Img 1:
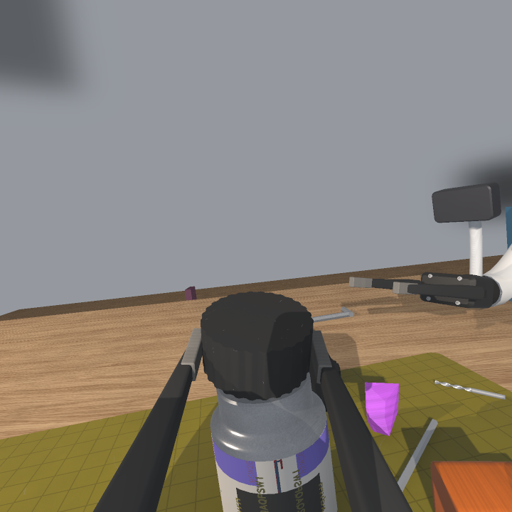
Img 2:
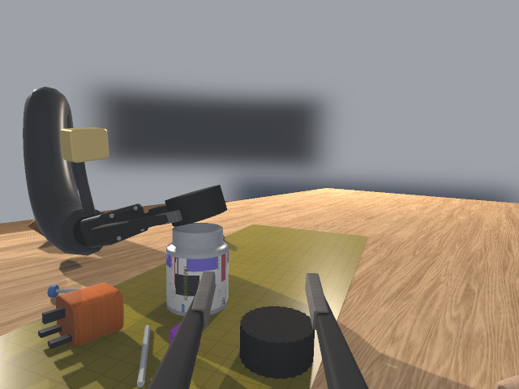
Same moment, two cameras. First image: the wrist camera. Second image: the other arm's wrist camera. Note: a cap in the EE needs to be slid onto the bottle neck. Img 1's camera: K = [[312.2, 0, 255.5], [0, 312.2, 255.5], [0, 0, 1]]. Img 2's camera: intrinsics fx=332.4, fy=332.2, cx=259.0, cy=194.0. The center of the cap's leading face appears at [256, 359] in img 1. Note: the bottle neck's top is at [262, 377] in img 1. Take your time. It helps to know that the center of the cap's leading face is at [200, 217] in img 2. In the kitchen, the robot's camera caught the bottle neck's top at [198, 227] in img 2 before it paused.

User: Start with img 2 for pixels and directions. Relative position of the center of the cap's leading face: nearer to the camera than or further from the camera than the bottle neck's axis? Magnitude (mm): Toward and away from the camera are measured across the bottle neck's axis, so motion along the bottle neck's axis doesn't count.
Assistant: further, 1 mm

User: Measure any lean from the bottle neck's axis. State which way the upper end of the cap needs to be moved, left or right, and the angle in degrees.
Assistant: Right, 16.7 degrees

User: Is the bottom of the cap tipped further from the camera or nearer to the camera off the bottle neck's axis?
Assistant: nearer

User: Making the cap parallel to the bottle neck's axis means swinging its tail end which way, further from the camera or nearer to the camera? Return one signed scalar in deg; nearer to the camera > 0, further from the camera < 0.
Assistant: +4.0
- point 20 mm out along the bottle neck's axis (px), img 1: [257, 342]
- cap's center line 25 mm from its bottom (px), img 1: [257, 319]
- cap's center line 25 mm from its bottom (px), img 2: [193, 193]
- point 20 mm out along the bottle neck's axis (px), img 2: [198, 207]
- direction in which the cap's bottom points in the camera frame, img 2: [0.27, 0.96, 0.09]
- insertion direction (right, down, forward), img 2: [-0.02, 0.99, 0.11]
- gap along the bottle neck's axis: 10 mm
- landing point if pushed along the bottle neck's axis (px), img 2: [200, 227]
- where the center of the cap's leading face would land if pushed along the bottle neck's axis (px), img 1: [258, 377]

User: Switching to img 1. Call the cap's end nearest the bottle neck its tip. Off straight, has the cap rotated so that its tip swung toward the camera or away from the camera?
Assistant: Away from the camera

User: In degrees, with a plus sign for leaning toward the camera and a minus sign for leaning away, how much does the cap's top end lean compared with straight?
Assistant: +15.6°
